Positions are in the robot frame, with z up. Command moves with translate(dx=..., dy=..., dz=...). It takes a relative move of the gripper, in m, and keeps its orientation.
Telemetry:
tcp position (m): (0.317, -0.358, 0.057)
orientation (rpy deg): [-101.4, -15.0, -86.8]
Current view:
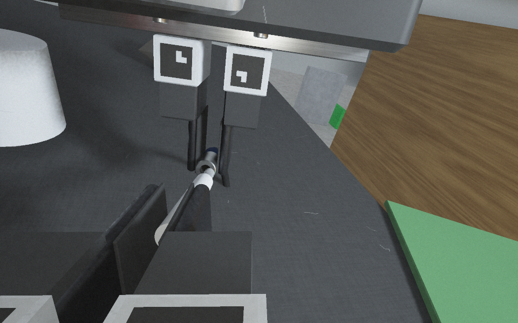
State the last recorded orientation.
[-101.4, -15.0, -86.8]

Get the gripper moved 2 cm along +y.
translate(dx=0.000, dy=0.020, dz=0.000)
